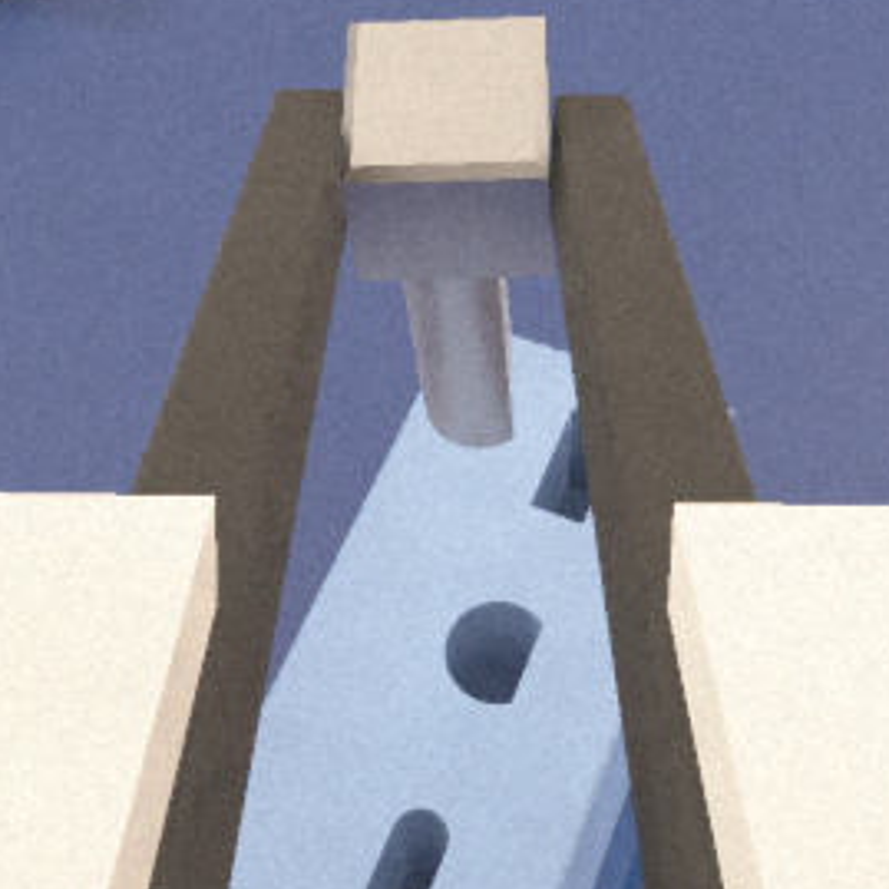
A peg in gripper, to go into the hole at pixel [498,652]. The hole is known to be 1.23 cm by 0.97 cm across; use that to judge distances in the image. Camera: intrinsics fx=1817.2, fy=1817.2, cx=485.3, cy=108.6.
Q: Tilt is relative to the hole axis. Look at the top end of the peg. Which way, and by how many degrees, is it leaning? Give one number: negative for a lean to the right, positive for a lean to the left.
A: +2.8°

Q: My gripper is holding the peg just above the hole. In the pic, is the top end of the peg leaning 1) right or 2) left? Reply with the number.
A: 2

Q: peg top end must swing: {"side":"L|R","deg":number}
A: {"side":"R","deg":2.8}

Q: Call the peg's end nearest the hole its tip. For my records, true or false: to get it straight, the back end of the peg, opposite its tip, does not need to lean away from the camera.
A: False

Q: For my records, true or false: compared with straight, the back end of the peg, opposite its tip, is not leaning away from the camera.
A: True

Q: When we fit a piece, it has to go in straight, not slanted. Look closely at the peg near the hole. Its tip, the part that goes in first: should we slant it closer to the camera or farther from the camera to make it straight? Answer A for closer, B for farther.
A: A

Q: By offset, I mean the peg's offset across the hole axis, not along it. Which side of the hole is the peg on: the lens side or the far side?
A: the far side

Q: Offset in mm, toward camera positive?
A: -14.1 mm

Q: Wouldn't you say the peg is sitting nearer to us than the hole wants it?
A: No

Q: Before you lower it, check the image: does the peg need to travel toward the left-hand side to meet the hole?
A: No

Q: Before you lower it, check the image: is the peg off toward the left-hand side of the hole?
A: Yes

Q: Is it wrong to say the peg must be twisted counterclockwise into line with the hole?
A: Yes
